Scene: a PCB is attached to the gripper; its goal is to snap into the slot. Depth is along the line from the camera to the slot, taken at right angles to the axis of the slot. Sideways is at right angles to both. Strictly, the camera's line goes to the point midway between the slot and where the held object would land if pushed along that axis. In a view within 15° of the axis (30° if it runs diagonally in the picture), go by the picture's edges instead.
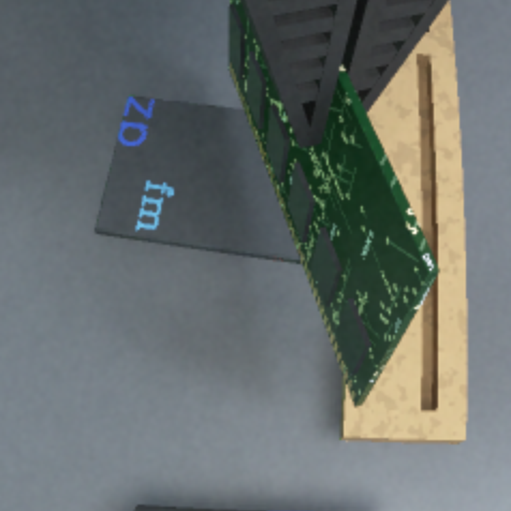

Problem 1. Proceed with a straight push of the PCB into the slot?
Not yet. Swing the PCB's tail end 8 deg toward the camera, pivoting on its bottom. Roll it 21 deg clockwise, as seen from its tail end. Move the PCB 29 mm right and 14 mm away from the camera. Then push it straight in.
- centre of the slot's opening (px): (429, 216)
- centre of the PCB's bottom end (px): (288, 219)
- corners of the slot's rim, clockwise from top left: (416, 54), (430, 55), (437, 410), (420, 409)
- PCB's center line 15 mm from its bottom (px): (294, 180)
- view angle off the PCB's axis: 30 deg
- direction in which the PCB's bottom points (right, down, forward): [0.00, 0.56, 0.83]
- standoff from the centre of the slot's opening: 8 mm
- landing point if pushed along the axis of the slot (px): (287, 232)
